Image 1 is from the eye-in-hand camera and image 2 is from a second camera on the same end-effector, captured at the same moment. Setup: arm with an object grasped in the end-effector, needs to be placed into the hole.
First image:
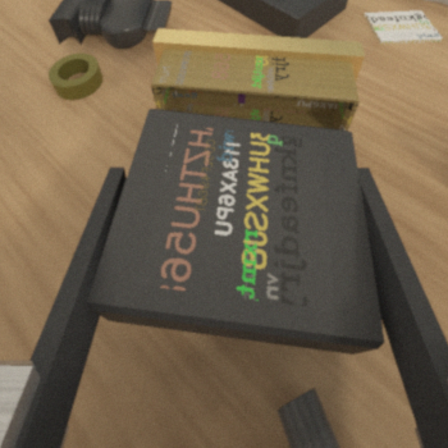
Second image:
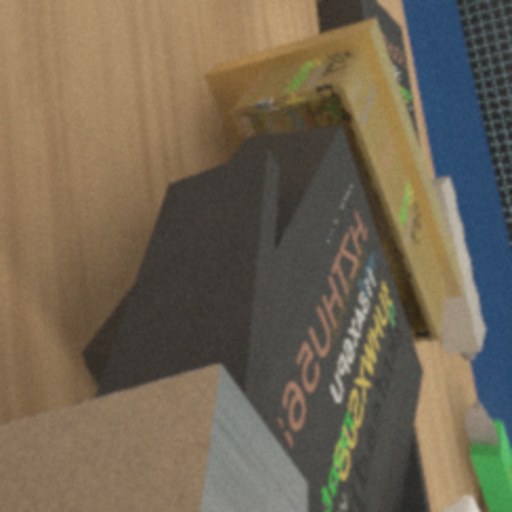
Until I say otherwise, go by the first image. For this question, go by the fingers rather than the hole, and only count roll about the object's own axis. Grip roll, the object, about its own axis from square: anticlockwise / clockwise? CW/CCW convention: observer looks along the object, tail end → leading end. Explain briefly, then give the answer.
Across its leading end, its midline runs from [156, 123] to [339, 144]
Square in the fingers, that would run from [157, 126] to [340, 142]
So it's rolled about 3° clockwise
Answer: Clockwise
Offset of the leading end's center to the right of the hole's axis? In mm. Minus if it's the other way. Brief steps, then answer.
Leading end at [247, 134], hole at [251, 115]
Gap along the axis ≈ 9.1 mm
Pushed straight in, it lands at [249, 110]
Its miss has a component of 2.5 px to the left
Scale that way ≈ 3.09 px/mm
Offset = 2.5 / 3.09 = 0.8 mm
Answer: -0.8
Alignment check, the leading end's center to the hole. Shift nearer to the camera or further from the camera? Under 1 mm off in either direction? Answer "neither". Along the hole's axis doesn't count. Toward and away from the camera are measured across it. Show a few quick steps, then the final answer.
The first image: leading end at [247, 134], hole at [251, 115]
The second image: leading end at [342, 258], hole at [340, 232]
Let g be the gap along the axis, d the offset away from the first image's camera, and s the offset to the right in the first image
s ≈ -0.8 mm
In the first image it looks 5.5 mm out along the axis: 0.8 g + 0.6 d = 5.5
In the second image it looks 1.9 mm across the axis (right is positive): -0.84 d + 0.55 s = 1.9
Solving: g = 9.0 mm, d = -2.8 mm
Answer: Further
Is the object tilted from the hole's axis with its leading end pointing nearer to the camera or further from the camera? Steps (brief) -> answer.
If it were straight, the object would be seen about 56° from end-on
It's seen about 59° from end-on
Its tail end leans 59 - 56 = 3° further from the camera, so its leading end points nearer to the camera
Answer: Nearer
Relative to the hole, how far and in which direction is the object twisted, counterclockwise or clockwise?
It's twisted 3° clockwise.
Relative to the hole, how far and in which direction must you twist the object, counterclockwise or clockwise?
Twist it 3° counterclockwise.
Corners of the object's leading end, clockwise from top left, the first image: [153, 108], [346, 130], [332, 157], [159, 137]
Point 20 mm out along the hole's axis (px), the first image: [246, 172]
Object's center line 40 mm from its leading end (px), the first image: [234, 289]
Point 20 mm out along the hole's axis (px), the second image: [315, 305]
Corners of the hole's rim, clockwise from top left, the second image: [244, 118], [334, 98], [426, 333], [345, 337]
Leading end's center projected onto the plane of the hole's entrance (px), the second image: [352, 227]
